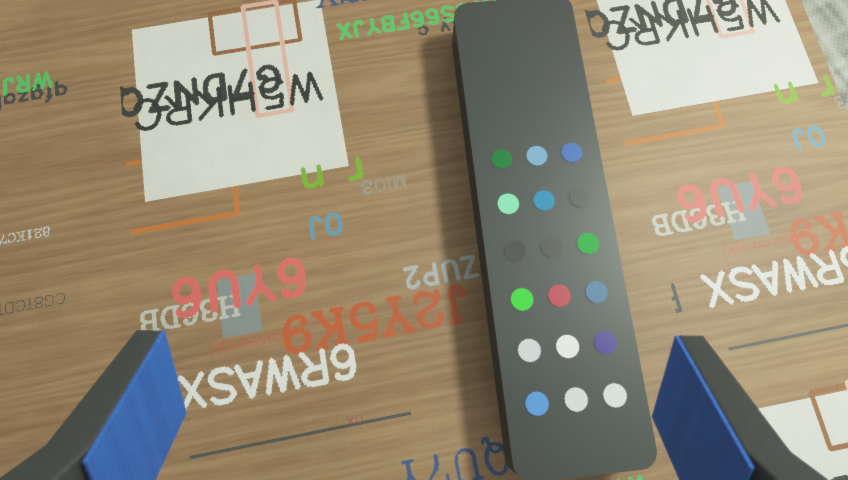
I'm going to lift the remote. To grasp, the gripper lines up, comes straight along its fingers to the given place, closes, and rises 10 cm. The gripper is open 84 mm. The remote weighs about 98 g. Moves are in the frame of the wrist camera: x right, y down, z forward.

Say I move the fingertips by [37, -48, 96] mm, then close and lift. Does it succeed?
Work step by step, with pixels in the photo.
Open fingertips: [405, 165] and [656, 167]
Their height above the table: 18 mm
Way in: clear.
The fingers overlap it by 8 mm from their tips.
Width at the pads: 44 mm
Once gripped, the pads press on it about 10° from head-on.
Weight: about 98 g
Center of mass: [540, 219]
The pads can hold that.
Answer: Yes

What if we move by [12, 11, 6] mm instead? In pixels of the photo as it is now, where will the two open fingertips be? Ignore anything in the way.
[257, 424] and [717, 428]

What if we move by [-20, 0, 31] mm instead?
[144, 341] and [518, 345]
